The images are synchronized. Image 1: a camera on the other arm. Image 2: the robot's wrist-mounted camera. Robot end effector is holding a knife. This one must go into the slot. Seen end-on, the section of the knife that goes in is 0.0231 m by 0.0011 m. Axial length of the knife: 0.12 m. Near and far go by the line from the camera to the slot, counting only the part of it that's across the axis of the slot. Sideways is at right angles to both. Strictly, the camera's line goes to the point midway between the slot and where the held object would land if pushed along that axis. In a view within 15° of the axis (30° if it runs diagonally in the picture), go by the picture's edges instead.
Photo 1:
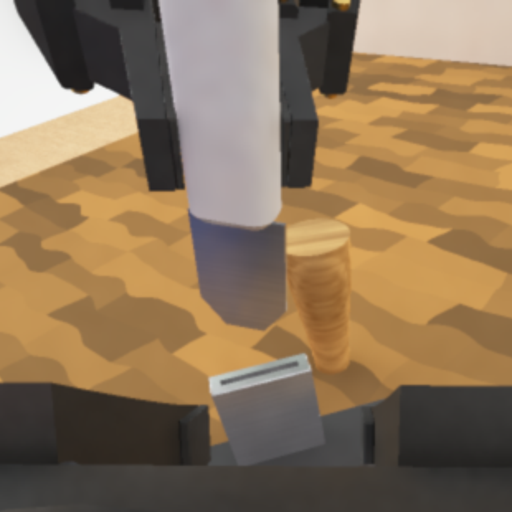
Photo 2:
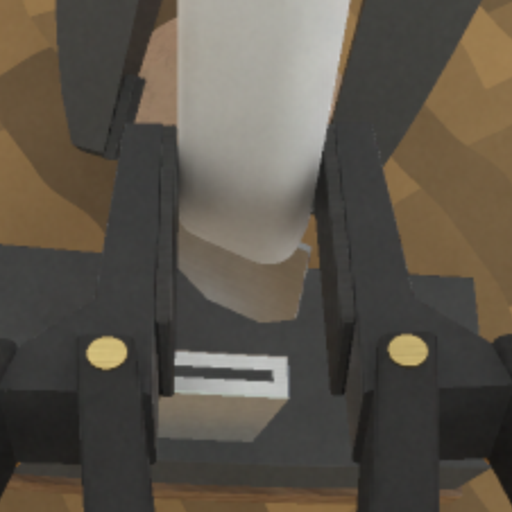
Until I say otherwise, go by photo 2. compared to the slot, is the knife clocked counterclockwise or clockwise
clockwise

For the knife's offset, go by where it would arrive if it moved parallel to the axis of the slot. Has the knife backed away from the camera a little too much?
Yes

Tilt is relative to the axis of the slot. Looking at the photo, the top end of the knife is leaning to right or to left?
left

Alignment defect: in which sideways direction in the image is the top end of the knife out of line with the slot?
Left

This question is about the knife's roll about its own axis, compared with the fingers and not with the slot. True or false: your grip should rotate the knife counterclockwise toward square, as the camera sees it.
True

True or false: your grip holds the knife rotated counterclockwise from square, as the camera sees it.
False
